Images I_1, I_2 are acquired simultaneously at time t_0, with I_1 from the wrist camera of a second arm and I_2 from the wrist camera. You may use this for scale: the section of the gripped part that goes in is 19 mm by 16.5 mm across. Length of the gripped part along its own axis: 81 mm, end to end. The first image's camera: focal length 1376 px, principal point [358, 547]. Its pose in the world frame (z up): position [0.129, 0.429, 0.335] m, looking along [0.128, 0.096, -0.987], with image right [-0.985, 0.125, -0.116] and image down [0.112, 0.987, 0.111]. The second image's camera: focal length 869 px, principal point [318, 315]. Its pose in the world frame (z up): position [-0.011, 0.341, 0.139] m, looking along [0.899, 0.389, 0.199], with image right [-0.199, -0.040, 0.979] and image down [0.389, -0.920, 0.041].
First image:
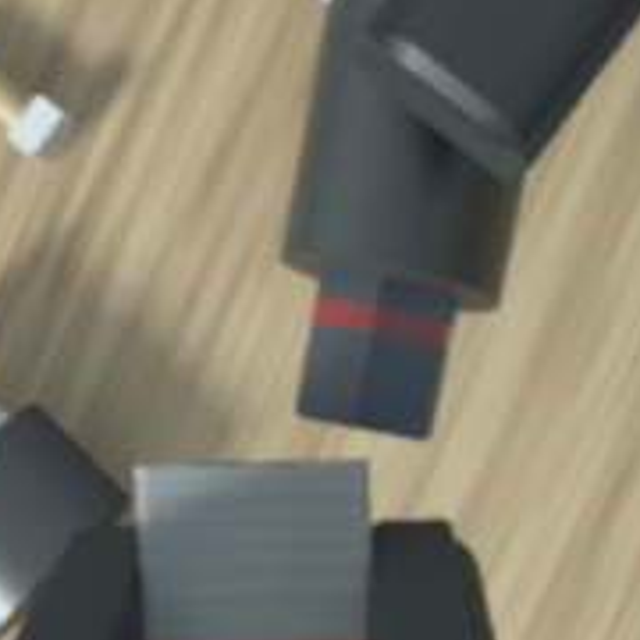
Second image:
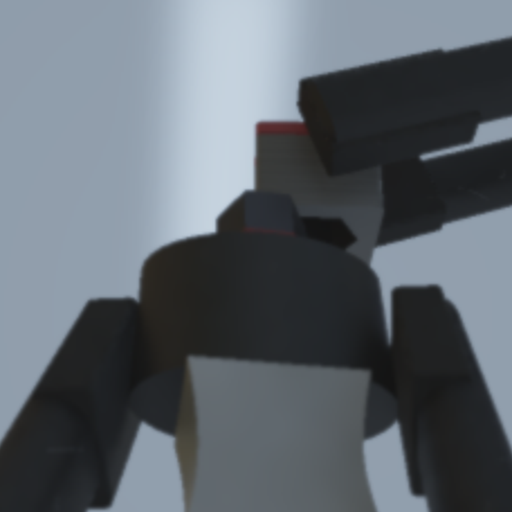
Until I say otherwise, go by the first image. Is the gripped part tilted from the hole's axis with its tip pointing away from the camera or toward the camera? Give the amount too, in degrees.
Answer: away, 1.6°

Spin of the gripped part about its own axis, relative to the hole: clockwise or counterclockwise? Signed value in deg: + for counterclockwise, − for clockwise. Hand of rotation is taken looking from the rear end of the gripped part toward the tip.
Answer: -8.2

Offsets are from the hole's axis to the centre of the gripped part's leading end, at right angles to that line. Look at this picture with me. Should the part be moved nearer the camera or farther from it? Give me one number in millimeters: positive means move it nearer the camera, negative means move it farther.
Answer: +12.2 mm

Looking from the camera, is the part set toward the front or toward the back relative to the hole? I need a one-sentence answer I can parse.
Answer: It is set toward the back.

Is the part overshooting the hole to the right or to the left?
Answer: right

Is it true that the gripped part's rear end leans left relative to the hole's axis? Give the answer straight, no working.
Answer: no

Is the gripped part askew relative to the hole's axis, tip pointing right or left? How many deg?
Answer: left, 12.5°
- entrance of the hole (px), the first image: [260, 463]
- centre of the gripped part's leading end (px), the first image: [363, 429]
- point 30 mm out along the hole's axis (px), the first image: [252, 202]
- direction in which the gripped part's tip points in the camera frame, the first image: [-0.19, 0.98, 0.10]
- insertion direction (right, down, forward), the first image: [0.03, 1.00, 0.08]
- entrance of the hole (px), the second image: [315, 238]
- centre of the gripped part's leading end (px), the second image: [261, 219]
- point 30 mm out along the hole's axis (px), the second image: [319, 358]
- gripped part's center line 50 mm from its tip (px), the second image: [268, 417]
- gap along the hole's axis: 3.7 mm
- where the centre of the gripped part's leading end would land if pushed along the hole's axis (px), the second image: [261, 205]
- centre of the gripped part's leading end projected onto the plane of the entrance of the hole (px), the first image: [364, 458]

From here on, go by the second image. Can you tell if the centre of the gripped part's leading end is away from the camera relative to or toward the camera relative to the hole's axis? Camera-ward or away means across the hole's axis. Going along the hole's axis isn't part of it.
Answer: toward

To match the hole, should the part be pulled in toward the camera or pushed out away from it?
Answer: Pushed out
